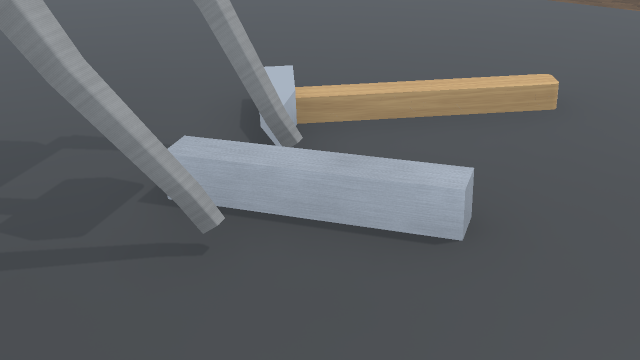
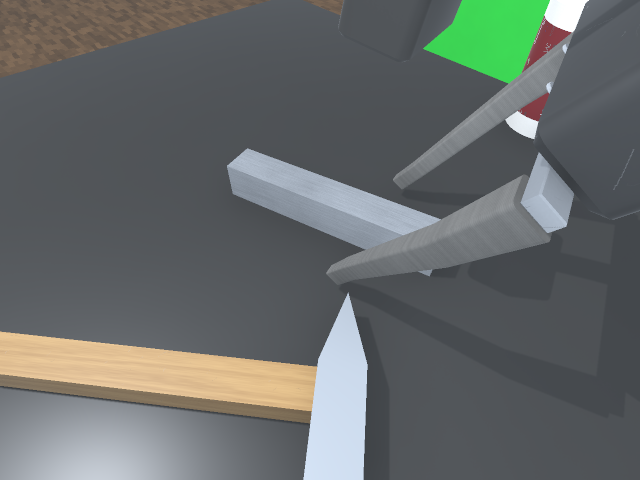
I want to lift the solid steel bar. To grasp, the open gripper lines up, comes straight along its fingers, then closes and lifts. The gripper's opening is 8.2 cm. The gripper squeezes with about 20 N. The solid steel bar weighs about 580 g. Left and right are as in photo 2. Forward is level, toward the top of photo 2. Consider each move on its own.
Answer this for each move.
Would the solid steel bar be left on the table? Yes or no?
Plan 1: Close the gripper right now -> No
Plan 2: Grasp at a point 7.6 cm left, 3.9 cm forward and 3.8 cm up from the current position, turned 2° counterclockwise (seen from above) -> Yes
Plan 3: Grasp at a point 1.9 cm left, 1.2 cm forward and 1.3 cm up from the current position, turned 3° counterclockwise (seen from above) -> No
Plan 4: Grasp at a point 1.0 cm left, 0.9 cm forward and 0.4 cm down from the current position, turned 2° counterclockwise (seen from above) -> No
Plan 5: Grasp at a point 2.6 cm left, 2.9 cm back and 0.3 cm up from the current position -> Yes
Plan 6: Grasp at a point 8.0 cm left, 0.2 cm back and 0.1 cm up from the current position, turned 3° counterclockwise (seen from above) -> Yes
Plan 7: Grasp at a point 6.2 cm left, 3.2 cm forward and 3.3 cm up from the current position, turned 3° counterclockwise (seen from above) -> Yes
